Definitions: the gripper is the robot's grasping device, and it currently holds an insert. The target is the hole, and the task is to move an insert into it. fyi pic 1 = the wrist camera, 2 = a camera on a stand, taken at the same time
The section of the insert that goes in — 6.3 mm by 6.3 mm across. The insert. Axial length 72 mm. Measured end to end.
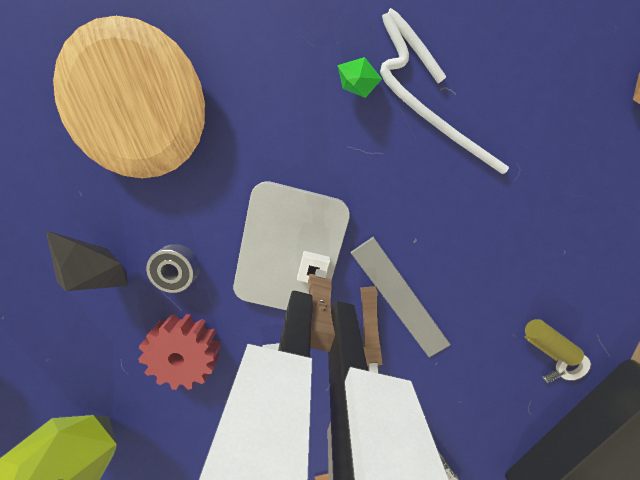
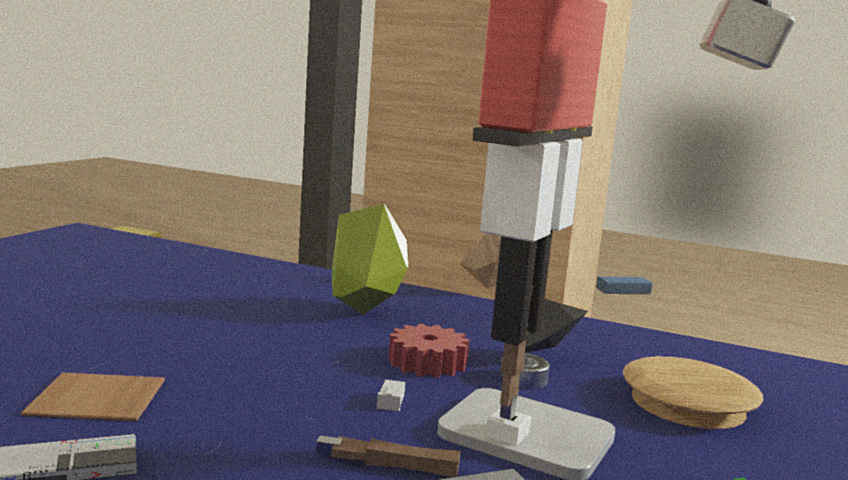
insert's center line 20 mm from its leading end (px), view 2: (510, 381)
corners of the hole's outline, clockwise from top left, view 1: (309, 265), (319, 267), (317, 277), (306, 275)
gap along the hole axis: 0.0021 m
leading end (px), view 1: (319, 274)
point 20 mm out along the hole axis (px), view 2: (513, 382)

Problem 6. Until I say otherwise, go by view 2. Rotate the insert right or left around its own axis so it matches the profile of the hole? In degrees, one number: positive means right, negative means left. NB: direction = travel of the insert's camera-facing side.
1

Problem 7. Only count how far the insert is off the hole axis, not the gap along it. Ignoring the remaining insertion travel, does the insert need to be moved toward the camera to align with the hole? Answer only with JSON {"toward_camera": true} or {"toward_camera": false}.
{"toward_camera": false}

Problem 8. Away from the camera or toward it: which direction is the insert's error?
Toward the camera.
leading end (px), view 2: (506, 416)
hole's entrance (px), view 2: (509, 417)
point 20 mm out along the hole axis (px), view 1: (312, 284)
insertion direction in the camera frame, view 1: [0.00, -0.30, 0.95]

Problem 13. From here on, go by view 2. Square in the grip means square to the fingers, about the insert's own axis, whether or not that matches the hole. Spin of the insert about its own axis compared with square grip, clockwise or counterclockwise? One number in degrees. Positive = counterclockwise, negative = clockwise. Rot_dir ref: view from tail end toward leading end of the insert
0
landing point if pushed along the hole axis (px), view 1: (319, 272)
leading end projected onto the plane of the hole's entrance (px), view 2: (506, 420)
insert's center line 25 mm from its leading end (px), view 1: (319, 291)
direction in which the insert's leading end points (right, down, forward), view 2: [-0.08, 0.97, 0.22]
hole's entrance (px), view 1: (313, 271)
